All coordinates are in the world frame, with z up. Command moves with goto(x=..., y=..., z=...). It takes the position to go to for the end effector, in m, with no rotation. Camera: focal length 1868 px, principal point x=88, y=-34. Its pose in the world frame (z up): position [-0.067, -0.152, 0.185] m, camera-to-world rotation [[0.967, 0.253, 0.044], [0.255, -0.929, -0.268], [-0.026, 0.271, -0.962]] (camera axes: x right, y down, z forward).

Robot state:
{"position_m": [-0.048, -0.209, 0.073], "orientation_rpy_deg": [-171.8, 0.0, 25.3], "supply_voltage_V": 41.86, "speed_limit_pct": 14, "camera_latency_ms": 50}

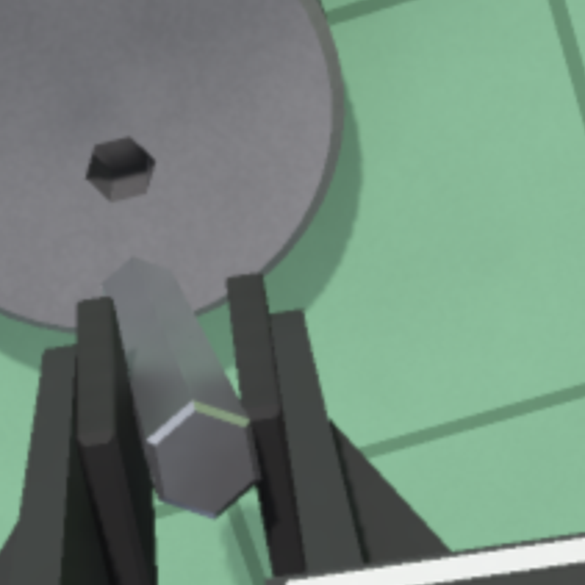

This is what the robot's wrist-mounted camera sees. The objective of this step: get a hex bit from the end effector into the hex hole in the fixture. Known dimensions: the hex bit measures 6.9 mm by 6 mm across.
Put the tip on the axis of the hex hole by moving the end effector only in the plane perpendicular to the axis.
goto(x=-0.050, y=-0.210, z=0.073)
